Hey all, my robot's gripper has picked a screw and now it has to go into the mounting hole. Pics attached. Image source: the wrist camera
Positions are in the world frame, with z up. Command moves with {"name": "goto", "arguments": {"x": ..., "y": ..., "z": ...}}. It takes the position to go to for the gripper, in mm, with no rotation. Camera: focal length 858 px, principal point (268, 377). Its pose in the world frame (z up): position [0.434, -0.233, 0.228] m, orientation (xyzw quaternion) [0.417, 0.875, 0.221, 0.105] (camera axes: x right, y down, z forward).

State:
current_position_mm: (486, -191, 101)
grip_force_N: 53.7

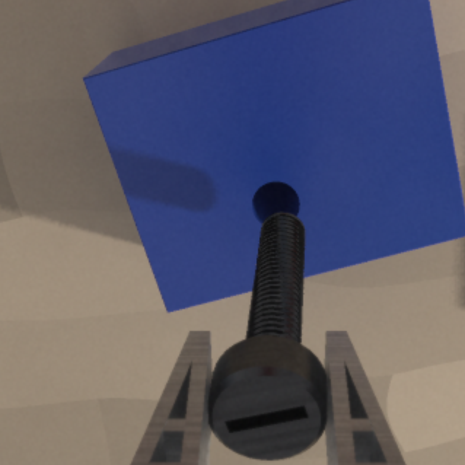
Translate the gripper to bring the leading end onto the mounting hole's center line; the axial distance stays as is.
{"name": "goto", "arguments": {"x": 485, "y": -194, "z": 101}}
